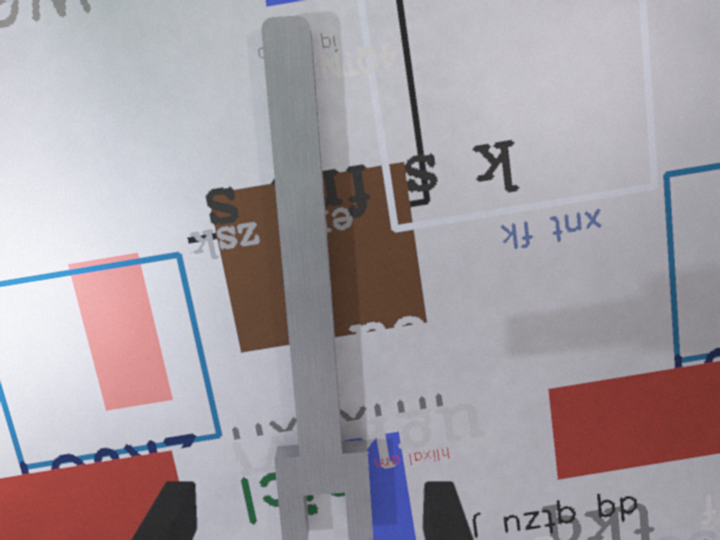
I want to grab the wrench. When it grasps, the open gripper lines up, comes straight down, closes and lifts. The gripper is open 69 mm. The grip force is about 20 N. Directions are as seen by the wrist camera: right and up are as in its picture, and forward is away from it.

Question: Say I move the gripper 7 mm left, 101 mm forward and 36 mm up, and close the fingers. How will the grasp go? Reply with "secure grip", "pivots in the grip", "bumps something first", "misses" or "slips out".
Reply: secure grip

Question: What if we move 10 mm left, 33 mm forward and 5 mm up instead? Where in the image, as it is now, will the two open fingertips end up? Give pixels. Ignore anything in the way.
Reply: (199, 450) and (385, 450)

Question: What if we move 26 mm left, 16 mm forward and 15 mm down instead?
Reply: (137, 527) and (341, 526)
